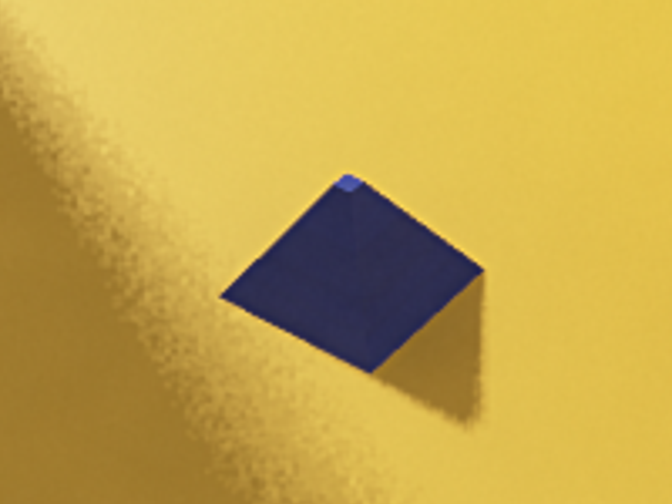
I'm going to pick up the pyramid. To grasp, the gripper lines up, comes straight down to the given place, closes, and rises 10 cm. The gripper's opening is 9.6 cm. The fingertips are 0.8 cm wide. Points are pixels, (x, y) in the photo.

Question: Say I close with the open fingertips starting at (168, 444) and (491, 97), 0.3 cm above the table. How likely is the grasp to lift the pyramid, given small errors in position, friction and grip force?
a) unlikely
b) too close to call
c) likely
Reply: b
